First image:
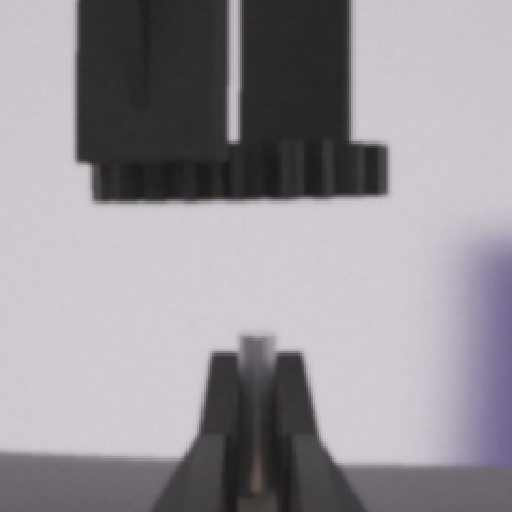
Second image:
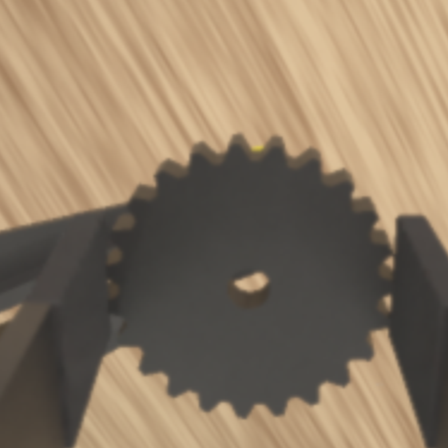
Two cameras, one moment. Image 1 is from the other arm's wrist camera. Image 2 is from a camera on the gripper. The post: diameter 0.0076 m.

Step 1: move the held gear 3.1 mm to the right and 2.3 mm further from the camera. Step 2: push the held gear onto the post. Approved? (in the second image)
Yes. It's already straight, so go ahead.
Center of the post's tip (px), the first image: (257, 333)
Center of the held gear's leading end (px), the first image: (240, 195)
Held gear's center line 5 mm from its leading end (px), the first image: (239, 169)
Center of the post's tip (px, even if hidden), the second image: (264, 238)
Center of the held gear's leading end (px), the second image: (250, 271)
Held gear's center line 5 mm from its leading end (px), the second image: (249, 281)
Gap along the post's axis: 26.5 mm
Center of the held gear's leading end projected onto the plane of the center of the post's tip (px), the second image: (250, 228)
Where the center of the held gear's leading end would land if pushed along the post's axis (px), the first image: (240, 335)
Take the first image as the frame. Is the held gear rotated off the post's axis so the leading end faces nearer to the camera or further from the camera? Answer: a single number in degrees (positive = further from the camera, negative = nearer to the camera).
0.9
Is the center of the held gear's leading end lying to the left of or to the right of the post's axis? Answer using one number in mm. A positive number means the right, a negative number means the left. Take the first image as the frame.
-3.3
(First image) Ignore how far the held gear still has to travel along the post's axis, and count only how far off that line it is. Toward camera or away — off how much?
2.0 mm toward the camera.
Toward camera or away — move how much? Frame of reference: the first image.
2.0 mm away from the camera.
